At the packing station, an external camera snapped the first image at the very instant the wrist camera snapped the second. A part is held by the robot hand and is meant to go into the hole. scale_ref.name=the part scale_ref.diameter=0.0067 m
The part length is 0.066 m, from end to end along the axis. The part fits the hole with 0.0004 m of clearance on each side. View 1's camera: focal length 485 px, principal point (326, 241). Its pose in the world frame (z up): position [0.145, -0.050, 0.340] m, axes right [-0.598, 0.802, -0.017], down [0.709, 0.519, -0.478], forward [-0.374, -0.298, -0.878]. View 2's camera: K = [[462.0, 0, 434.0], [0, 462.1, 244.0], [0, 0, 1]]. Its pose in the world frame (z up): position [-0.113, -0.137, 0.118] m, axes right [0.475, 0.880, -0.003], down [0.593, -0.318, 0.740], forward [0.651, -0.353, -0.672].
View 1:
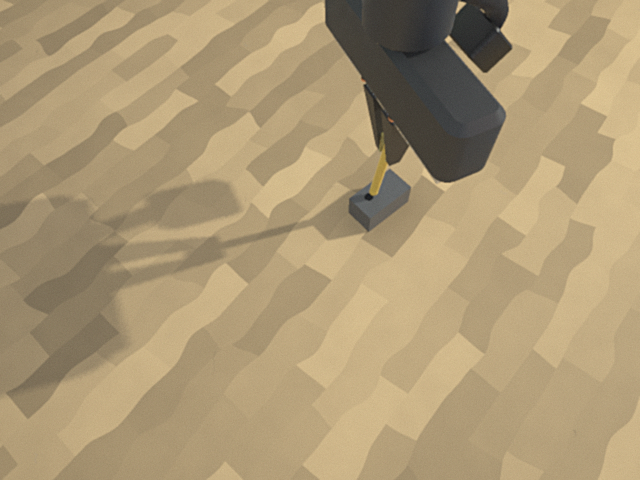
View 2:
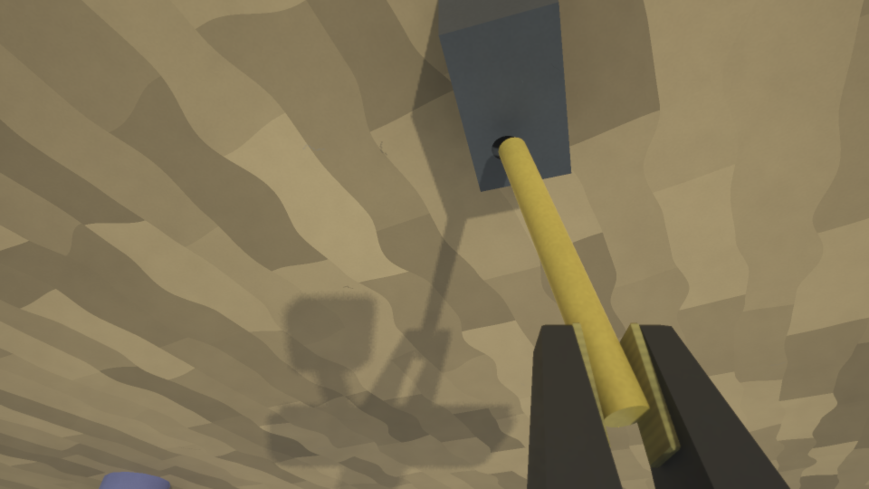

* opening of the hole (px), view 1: (368, 196)
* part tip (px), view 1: (373, 191)
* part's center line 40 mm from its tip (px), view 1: (382, 164)
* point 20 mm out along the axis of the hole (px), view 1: (370, 181)
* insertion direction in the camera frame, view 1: [0.02, 0.48, 0.88]
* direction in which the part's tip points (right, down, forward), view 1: [-0.07, 0.39, 0.92]
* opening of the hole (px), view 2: (506, 148)
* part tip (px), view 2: (512, 149)
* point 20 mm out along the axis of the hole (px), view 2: (515, 201)
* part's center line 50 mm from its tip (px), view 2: (586, 321)
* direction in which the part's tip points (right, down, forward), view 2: [-0.13, -0.71, 0.70]
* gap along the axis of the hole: 5.5 mm
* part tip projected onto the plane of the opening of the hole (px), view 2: (509, 136)
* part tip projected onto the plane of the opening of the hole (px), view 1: (373, 195)
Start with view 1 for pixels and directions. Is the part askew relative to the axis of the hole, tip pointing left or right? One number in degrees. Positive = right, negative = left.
-6
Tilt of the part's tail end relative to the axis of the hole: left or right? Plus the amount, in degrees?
right, 6°
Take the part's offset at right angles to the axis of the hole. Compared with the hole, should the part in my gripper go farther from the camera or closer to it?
It should go closer to the camera.
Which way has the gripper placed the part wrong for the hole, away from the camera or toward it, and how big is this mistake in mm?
Away from the camera, 1.6 mm.
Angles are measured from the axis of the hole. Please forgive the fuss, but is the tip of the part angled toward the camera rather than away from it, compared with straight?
No
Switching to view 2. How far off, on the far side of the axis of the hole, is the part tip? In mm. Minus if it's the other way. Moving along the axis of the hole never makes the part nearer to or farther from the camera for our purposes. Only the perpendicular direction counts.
-3.4
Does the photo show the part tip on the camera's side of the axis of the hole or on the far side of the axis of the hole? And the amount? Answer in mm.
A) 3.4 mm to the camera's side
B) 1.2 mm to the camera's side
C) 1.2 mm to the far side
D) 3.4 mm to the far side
A
